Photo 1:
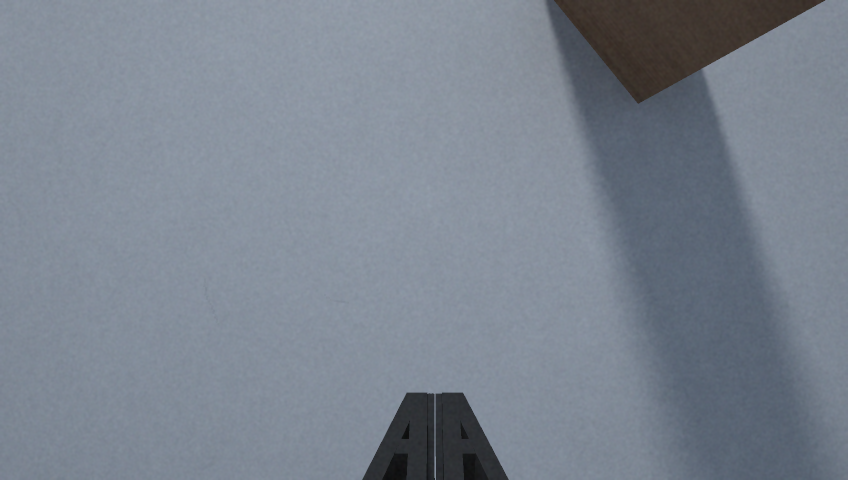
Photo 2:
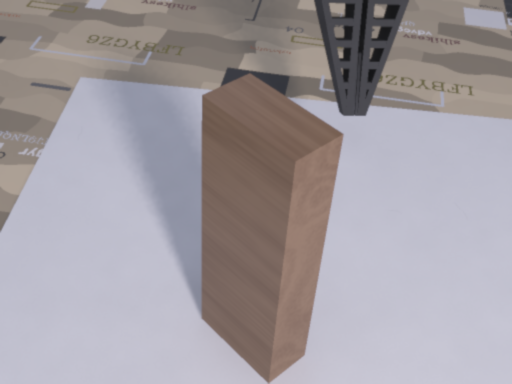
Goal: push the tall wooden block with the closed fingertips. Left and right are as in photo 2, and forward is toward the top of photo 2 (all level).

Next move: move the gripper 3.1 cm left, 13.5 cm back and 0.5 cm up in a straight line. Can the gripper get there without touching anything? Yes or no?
No
